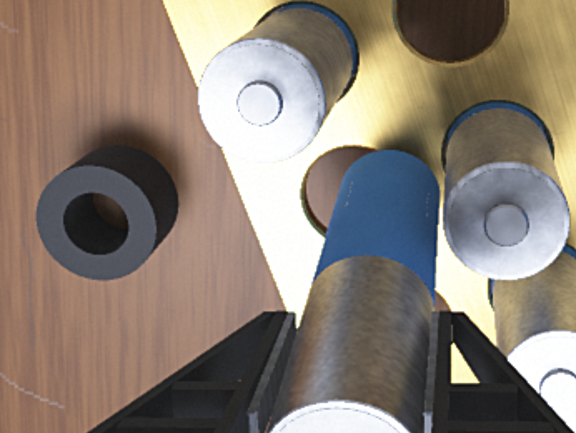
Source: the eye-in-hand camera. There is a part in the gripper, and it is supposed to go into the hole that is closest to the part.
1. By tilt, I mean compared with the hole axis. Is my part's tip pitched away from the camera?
No.

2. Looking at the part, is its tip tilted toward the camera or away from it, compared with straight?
toward

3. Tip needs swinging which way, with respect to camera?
Away from the camera.

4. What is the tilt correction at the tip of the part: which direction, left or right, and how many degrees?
Right, 2°

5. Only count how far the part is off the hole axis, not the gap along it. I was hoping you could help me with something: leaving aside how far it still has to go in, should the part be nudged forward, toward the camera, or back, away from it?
back

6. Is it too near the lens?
Yes

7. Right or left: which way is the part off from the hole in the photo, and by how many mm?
Right, 6.2 mm

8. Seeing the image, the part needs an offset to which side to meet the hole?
The left
